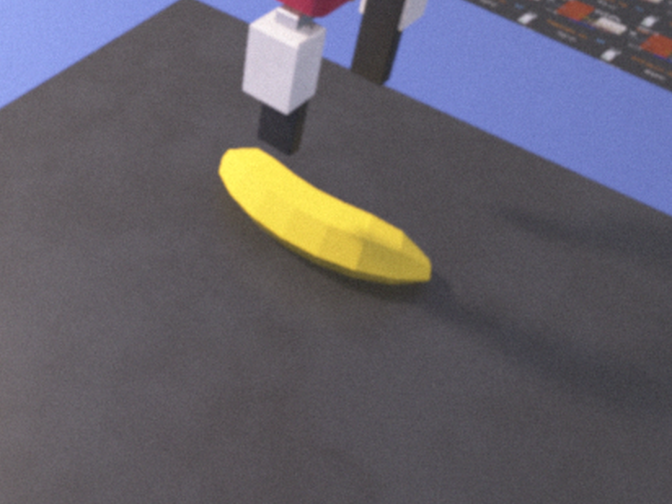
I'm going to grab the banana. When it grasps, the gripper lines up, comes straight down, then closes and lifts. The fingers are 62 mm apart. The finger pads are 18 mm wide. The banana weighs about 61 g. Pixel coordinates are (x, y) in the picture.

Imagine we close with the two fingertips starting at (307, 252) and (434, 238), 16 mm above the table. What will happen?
A finger hits the banana on the way in.
